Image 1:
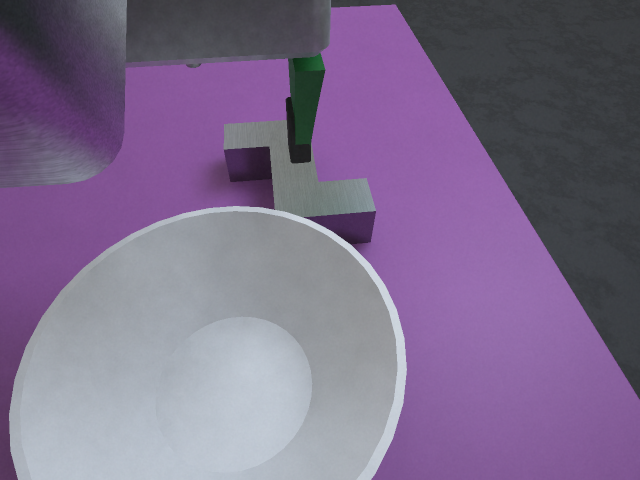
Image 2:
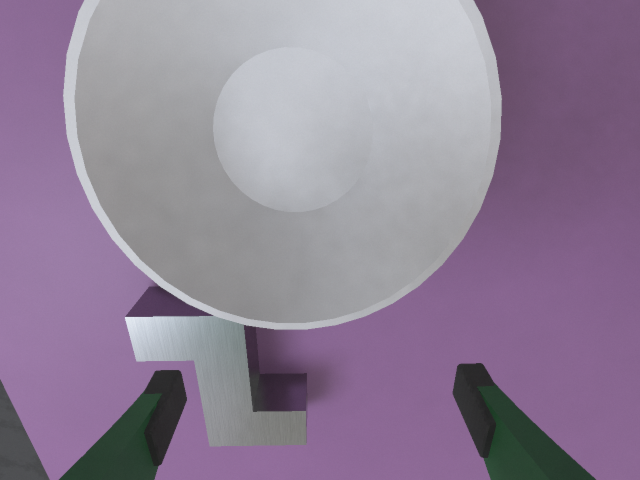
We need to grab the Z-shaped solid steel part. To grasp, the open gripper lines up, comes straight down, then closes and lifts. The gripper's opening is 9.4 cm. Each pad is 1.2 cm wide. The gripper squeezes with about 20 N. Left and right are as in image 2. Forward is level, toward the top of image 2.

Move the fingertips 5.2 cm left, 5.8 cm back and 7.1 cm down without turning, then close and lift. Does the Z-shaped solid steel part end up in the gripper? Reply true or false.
true

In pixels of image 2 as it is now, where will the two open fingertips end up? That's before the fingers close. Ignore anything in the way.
(149, 367) and (309, 364)

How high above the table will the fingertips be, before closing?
1.4 cm

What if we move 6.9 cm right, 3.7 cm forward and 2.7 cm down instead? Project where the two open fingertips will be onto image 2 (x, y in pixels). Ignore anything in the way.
(377, 254) and (624, 249)

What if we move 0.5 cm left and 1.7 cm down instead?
(185, 351) and (425, 346)

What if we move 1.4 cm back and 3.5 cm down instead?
(214, 348) and (422, 344)
